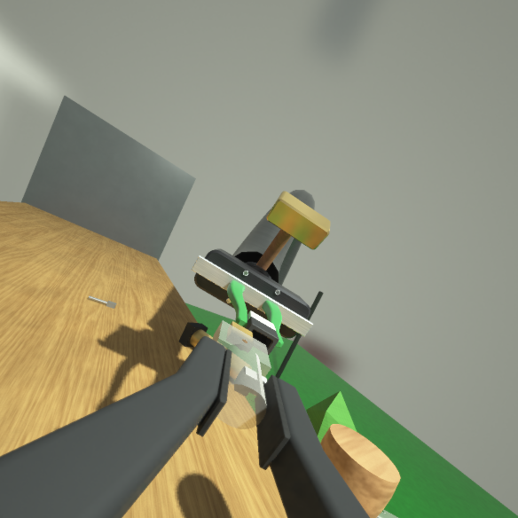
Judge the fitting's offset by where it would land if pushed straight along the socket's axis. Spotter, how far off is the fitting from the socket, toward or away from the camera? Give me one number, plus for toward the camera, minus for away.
+9.5 mm

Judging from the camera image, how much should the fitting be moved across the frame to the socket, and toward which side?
9.6 mm toward the right
